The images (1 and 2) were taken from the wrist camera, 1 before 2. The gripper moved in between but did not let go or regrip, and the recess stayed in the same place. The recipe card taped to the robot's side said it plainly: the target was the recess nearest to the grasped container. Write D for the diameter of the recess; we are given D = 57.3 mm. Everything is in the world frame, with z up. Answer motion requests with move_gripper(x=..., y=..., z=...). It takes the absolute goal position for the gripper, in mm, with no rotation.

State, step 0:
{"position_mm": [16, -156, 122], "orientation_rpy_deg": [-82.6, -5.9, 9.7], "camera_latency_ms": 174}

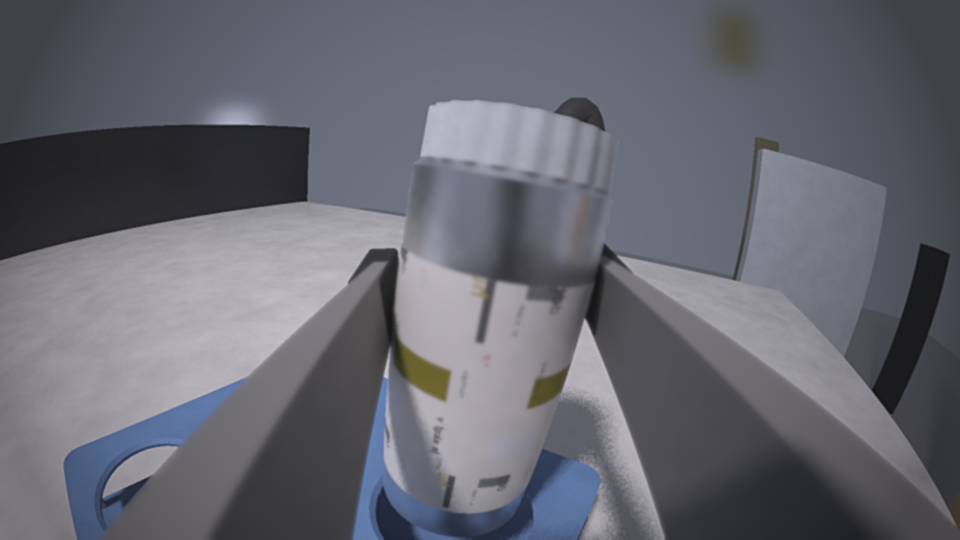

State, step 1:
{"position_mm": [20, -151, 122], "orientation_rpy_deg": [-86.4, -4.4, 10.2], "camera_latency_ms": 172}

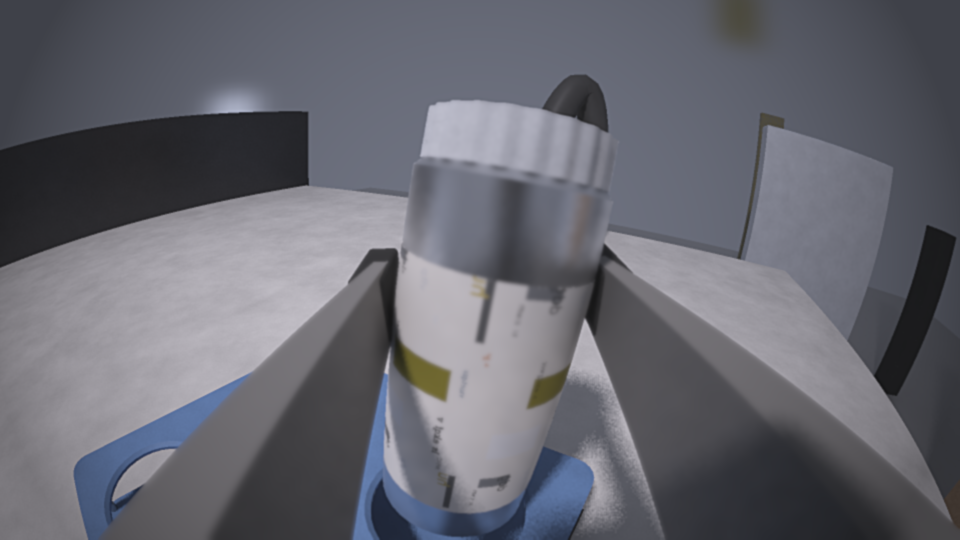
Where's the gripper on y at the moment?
-151
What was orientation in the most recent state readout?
[-86.4, -4.4, 10.2]
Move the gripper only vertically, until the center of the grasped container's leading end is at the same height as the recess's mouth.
move_gripper(x=20, y=-151, z=115)
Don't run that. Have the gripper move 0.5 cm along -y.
move_gripper(x=20, y=-156, z=122)
